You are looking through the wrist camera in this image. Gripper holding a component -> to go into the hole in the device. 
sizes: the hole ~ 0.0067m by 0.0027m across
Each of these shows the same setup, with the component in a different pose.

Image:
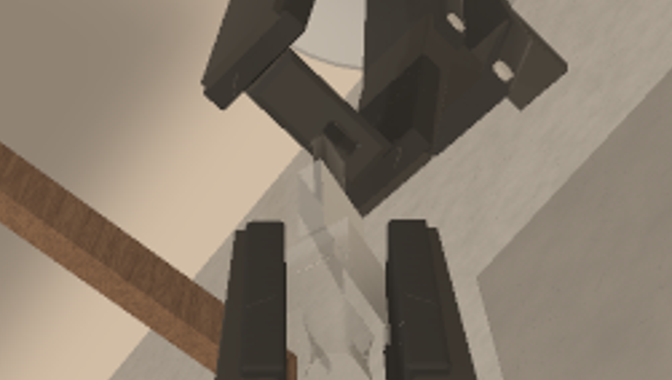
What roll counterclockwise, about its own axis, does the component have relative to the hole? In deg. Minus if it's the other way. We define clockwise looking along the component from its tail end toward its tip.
-13.1
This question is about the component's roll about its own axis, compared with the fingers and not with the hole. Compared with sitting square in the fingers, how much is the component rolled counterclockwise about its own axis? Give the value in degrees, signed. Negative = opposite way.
+31.7
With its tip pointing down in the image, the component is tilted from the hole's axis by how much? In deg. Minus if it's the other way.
-19.0
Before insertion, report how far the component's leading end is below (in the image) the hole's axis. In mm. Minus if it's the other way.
-0.7
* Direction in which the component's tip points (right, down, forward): [0.03, -0.56, 0.83]
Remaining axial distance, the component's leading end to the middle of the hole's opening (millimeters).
Hard to tell when looking along the axis: probably 2 to 29 mm. A side view would settle it.

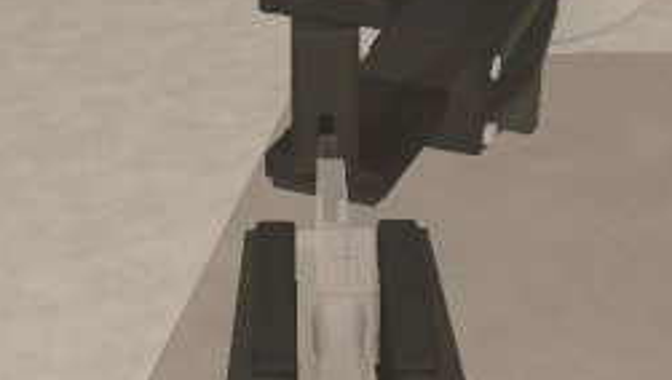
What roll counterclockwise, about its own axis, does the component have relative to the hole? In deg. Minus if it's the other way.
0.0
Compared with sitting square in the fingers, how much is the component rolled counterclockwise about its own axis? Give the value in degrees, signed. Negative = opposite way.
0.0
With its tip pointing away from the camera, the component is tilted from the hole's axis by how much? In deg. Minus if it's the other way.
0.0
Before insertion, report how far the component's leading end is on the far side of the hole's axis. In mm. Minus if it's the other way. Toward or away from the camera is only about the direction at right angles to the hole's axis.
0.0
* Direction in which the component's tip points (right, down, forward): [0.03, -0.56, 0.83]
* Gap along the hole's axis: 7.1 mm

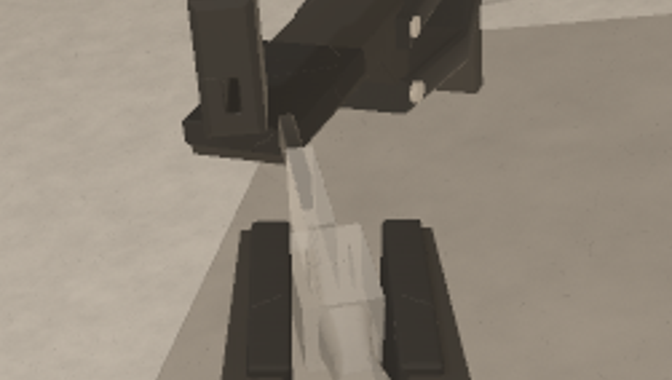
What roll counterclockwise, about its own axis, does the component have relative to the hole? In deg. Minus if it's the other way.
-1.2
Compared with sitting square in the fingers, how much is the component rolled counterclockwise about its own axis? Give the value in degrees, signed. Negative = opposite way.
+2.7
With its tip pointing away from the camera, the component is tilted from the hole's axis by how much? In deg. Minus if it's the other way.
-5.6
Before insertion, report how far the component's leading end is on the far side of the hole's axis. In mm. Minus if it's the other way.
-3.8
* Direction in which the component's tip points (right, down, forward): [-0.12, -0.64, 0.76]
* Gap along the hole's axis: 21.1 mm

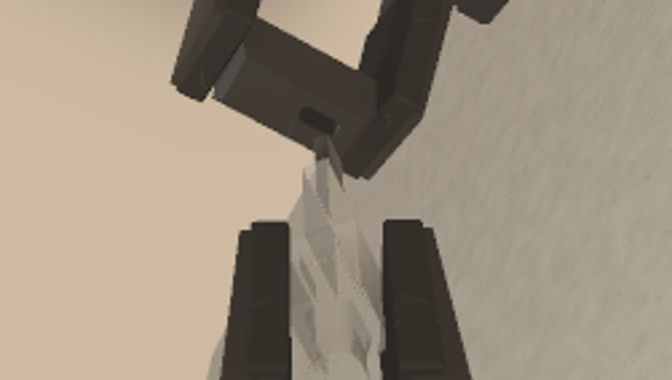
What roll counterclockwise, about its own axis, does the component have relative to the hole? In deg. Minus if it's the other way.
-37.1
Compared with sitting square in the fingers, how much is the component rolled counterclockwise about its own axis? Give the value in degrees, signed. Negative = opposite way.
+23.2
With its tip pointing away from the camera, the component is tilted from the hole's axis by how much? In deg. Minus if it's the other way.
-2.5
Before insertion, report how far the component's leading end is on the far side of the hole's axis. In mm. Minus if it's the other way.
+0.9
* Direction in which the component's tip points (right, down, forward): [0.03, -0.56, 0.83]
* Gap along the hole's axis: 10.4 mm

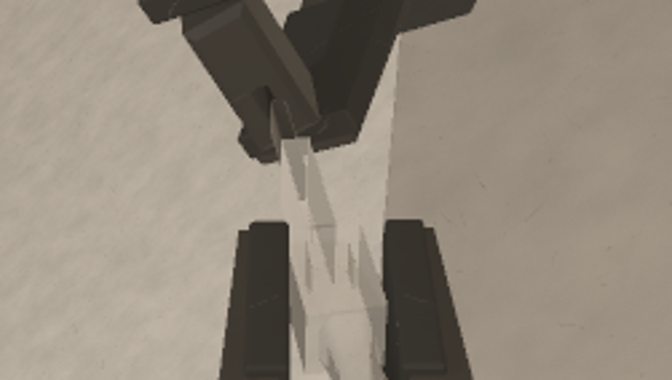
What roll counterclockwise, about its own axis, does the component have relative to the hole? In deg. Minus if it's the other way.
-28.6
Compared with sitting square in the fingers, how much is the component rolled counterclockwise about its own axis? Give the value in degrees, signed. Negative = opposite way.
-0.9
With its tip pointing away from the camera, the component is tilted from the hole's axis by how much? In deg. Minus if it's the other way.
-6.3
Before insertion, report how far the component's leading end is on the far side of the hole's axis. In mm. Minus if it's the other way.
-1.5
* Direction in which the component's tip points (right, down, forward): [-0.15, -0.69, 0.71]
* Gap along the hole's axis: 6.7 mm

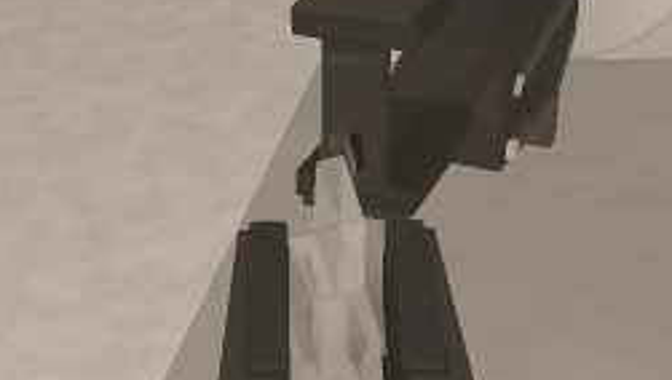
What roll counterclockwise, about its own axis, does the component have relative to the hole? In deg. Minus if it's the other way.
+17.3
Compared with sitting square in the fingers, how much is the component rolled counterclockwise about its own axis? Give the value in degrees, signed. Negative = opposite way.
+17.3
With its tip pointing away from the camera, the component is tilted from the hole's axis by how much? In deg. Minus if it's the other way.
-0.7
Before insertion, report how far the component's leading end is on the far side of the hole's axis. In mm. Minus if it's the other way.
-6.4
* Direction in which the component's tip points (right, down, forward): [0.08, -0.57, 0.82]
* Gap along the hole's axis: 10.5 mm

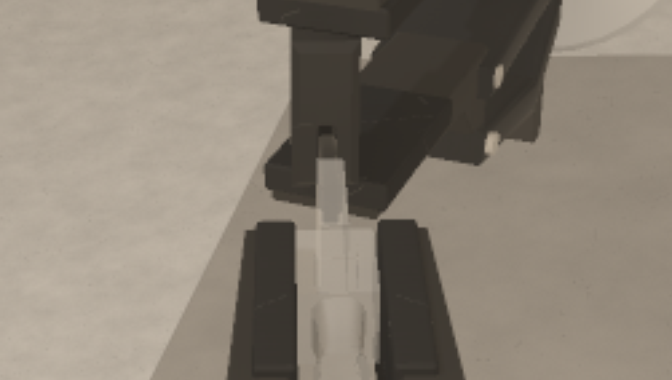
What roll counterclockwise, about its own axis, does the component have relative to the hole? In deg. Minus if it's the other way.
0.0
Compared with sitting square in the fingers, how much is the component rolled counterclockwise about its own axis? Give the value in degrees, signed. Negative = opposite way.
0.0
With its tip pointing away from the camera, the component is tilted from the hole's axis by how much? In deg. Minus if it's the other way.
0.0
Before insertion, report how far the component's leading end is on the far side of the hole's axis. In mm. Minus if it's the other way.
0.0
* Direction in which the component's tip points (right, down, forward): [0.02, -0.56, 0.83]
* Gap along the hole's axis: 2.7 mm

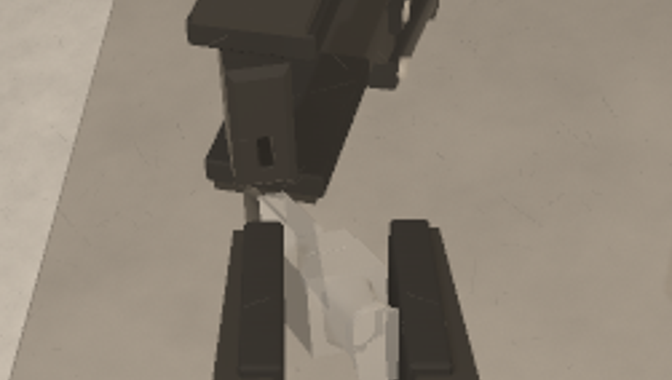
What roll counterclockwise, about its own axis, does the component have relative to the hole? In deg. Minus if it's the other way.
-3.0
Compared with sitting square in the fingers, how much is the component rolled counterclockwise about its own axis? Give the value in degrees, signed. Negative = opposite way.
+4.3
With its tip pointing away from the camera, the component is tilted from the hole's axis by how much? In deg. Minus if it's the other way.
+23.6
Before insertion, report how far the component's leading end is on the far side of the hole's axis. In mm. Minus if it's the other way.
-3.7
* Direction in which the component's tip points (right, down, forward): [-0.24, -0.35, 0.91]
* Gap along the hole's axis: 17.0 mm
